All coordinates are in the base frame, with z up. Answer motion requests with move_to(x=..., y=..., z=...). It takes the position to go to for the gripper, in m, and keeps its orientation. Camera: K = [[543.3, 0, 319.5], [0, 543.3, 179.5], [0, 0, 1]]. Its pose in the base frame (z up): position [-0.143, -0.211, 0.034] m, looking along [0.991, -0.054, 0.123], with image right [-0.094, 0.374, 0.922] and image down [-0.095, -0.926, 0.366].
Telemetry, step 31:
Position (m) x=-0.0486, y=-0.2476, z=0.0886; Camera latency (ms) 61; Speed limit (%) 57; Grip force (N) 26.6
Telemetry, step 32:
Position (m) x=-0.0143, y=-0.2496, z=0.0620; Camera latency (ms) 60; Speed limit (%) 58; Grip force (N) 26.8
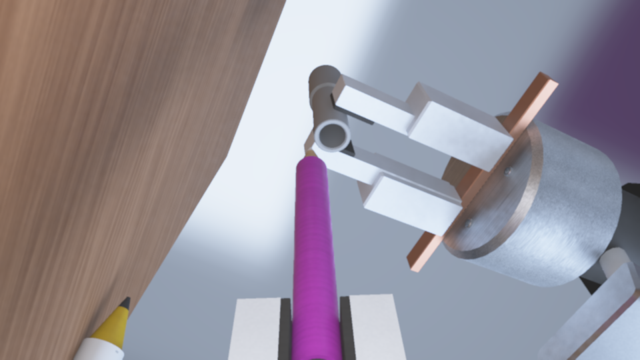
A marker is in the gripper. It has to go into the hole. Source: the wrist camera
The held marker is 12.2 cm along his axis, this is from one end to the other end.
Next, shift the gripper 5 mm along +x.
move_to(x=-0.0093, y=-0.2496, z=0.0620)

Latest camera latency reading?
60 ms

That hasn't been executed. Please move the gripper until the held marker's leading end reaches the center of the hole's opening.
move_to(x=0.0140, y=-0.2412, z=0.0715)
